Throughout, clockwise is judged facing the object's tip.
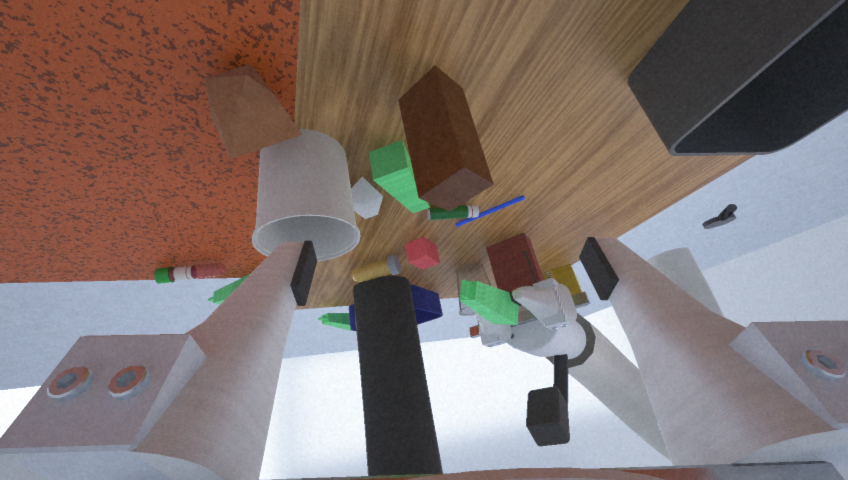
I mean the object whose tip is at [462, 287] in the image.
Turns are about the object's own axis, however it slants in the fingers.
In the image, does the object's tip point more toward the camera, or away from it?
Toward
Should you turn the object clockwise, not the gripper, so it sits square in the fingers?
No
